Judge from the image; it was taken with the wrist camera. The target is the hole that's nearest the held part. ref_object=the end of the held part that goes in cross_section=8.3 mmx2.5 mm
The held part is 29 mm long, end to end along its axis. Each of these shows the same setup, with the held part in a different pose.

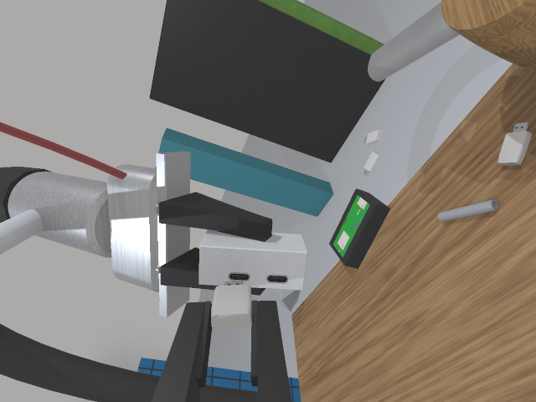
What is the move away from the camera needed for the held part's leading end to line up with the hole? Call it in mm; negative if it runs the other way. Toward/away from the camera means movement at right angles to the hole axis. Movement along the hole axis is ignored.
-1.0
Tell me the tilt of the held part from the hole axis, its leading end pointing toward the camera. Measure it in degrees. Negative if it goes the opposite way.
-3.2
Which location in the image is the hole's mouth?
x=239, y=276
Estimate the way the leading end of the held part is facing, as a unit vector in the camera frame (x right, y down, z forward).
[-0.06, -0.21, 0.97]
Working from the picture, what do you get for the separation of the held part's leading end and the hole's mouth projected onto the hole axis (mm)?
4.8 mm

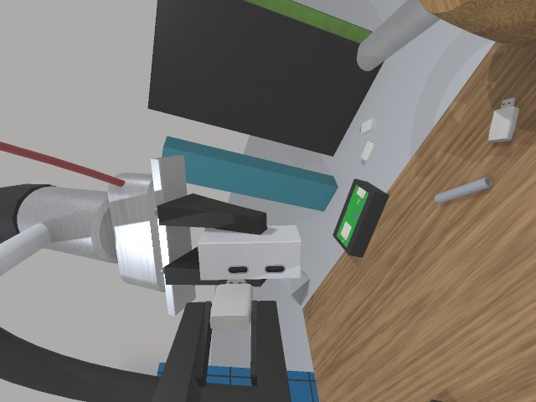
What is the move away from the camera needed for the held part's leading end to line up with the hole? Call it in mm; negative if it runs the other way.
0.0
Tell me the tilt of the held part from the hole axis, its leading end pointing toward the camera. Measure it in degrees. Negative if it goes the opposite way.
0.0
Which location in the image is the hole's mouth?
x=238, y=269
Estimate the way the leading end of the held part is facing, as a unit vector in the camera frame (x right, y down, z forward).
[-0.01, -0.26, 0.97]
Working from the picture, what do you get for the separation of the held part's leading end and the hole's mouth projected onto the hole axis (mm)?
11.3 mm
